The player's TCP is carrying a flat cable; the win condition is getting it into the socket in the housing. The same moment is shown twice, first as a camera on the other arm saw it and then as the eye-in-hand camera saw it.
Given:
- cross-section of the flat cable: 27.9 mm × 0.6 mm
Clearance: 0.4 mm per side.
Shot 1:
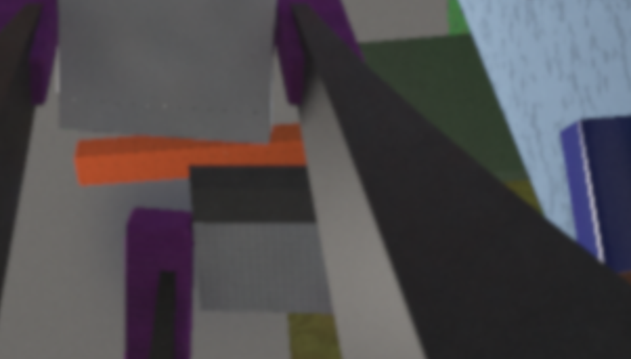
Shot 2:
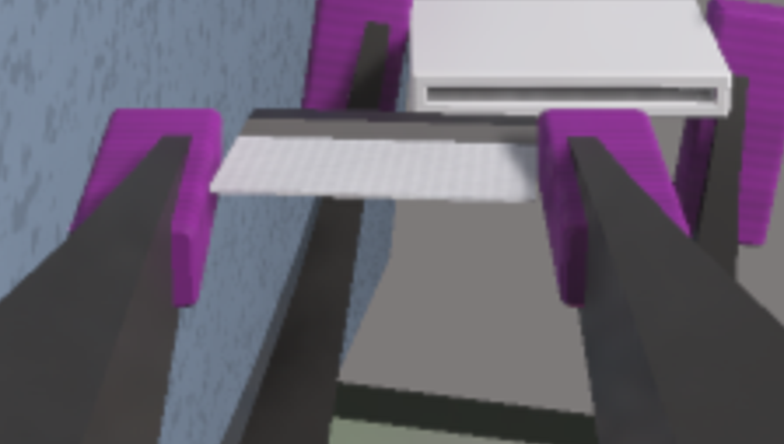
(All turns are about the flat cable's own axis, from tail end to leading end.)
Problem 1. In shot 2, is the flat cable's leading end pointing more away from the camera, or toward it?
away
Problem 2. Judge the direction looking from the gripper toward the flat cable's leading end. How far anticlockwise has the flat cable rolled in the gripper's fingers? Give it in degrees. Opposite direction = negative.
0
